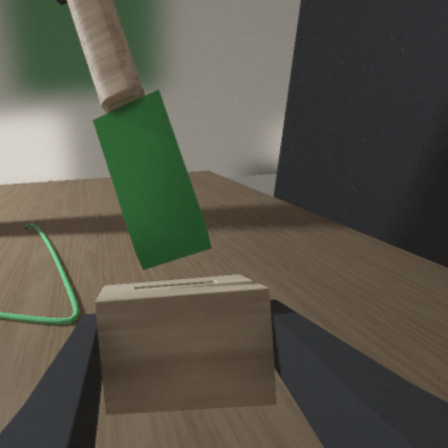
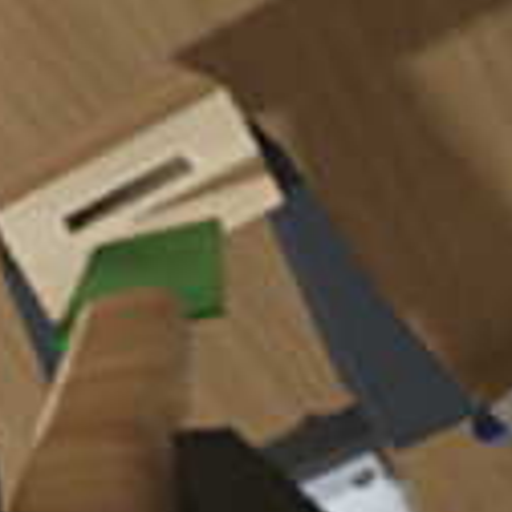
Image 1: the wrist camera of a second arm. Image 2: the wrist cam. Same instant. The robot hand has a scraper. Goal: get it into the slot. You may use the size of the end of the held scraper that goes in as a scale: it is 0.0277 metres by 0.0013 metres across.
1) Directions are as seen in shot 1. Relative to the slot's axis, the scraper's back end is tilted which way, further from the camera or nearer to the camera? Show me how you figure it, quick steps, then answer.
If it were straight, the scraper would be seen about 84° from end-on
It's seen about 90° from end-on
Its back end leans 90 - 84 = 6° further from the camera, so its tip points nearer to the camera
Answer: further
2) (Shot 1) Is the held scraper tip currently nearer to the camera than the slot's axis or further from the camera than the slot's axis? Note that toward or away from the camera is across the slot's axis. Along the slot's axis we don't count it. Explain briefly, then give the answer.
Shot 1: tip at (176,259), slot at (174,284)
Shot 2: tip at (157,230), slot at (130,193)
Let g be the gap along the axis, d the offset away from shot 1's camera, and s the offset to the right in shot 1
s ≈ 1.3 mm
In shot 1 it looks 8.9 mm out along the axis: 0.98 g + 0.19 d = 8.9
In shot 2 it looks 9.9 mm out along the axis: 0.3 g - 0.92 d + 0.26 s = 9.9
Solving: g = 10.4 mm, d = -7.0 mm
Answer: nearer
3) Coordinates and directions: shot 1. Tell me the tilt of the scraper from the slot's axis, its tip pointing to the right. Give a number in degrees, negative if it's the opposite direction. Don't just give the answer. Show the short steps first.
Tip at (176,259)
50 mm back along its center line: (134,134)
If it were straight, that would be at (165,120)
The difference has a component of 32.1 px to the left
At about 2.73 px/mm, that's 32.1 / 2.73 = 11.8 mm
Its back end leans asin(11.8 / 50) = 14° that way, so its tip points to the right
Answer: +14
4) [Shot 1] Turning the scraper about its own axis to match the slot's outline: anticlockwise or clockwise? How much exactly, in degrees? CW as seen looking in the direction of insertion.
12° anticlockwise
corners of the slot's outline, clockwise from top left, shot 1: (135,286), (213,280), (216,282), (135,288)
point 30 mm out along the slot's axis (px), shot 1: (168,207)
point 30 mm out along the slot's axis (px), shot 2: (159,229)
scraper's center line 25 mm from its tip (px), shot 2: (150,263)
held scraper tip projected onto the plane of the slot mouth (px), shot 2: (147,218)
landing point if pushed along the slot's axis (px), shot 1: (178,287)
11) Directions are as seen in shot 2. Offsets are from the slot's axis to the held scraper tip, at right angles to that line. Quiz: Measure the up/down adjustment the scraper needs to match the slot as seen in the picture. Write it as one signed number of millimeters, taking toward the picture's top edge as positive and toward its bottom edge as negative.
+5.8 mm
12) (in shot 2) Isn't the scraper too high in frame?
No
